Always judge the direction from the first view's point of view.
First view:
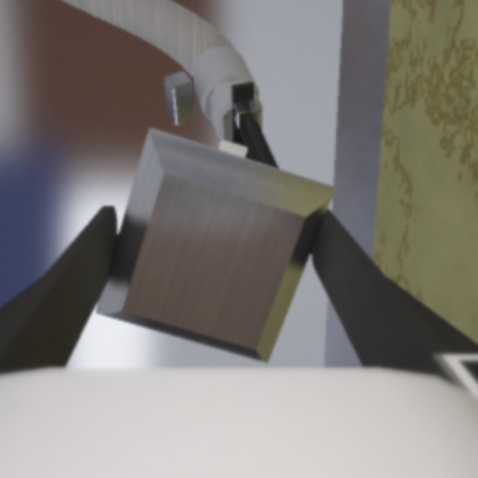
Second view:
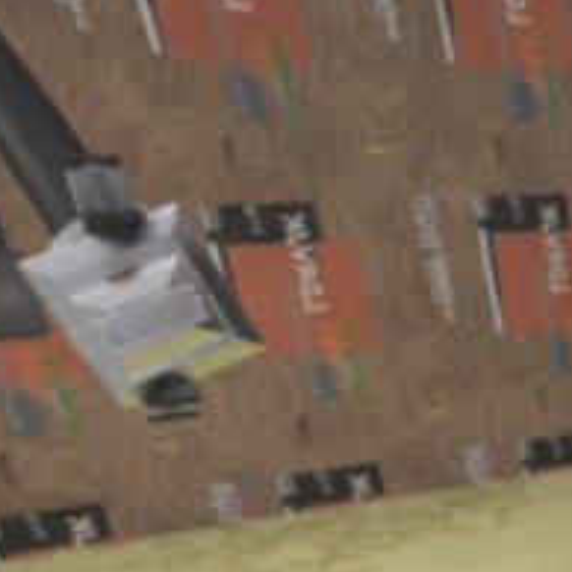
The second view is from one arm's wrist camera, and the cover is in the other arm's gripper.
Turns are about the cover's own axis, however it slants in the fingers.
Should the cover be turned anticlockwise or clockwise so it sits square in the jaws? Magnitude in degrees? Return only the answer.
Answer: Anticlockwise, 18 degrees
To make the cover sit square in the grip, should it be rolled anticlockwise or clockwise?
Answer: Anticlockwise
